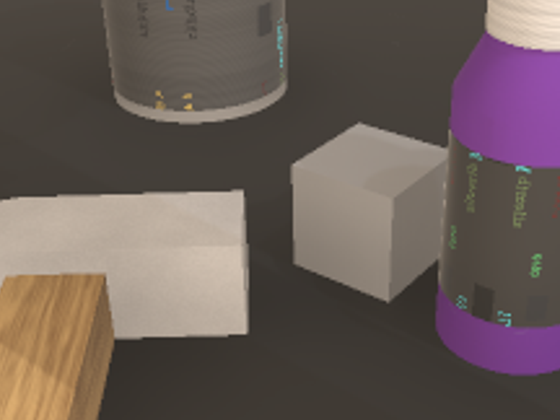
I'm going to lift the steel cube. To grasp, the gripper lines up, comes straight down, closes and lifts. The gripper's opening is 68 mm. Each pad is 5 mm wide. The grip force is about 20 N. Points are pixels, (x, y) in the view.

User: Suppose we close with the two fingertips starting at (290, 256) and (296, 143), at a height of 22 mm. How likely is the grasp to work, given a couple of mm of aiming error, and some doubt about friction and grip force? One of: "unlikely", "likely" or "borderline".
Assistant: unlikely
